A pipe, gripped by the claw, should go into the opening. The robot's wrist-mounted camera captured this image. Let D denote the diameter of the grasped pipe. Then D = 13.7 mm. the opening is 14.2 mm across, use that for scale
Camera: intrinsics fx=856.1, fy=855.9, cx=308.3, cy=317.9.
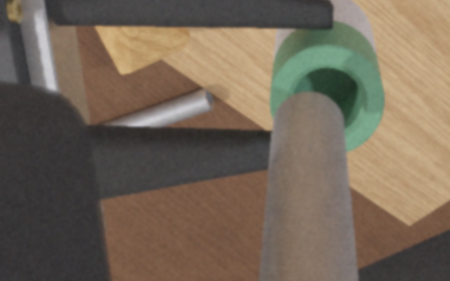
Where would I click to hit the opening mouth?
(327, 103)
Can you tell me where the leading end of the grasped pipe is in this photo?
(308, 126)
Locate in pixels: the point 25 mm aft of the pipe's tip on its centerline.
(308, 185)
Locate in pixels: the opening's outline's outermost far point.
(327, 136)
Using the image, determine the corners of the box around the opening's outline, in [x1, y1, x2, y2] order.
[292, 69, 361, 136]
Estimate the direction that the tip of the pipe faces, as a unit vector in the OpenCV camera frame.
[0.00, -0.58, 0.82]
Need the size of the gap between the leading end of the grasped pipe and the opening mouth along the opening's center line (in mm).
11.8 mm
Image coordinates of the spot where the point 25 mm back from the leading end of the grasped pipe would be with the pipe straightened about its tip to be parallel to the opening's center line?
(308, 185)
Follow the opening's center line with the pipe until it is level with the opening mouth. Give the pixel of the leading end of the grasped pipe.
(308, 103)
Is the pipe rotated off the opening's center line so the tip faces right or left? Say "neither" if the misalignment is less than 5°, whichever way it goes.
neither
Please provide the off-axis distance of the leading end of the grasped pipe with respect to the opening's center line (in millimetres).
3.8 mm
